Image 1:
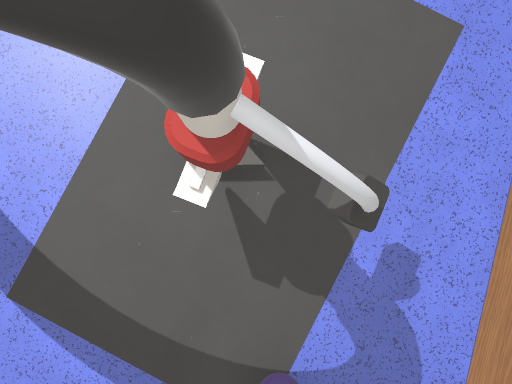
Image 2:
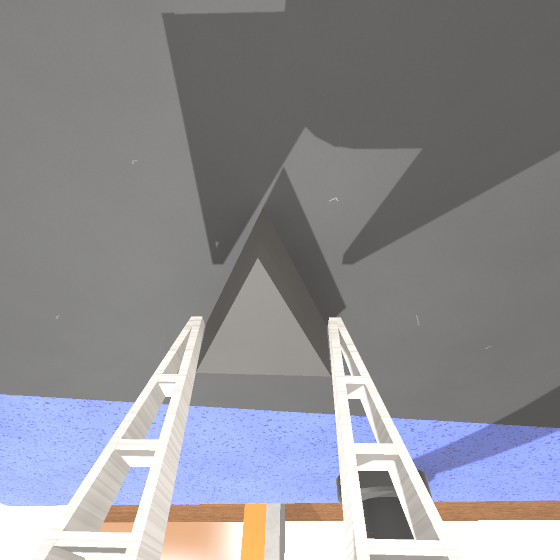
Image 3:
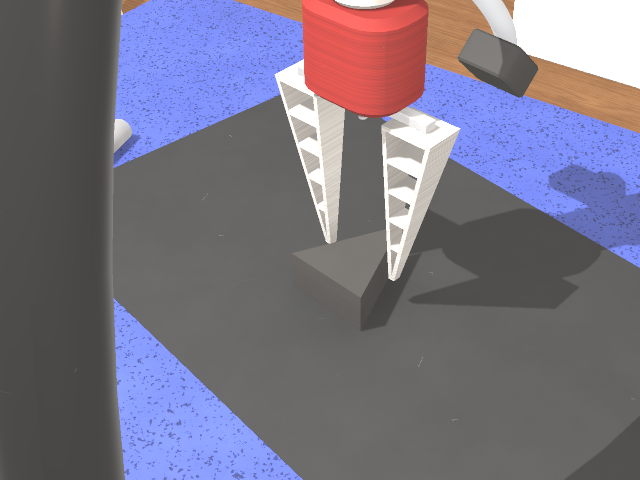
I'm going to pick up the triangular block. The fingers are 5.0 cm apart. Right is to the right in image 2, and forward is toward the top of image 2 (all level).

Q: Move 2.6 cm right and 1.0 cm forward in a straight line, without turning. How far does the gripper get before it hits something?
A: About 0.7 cm
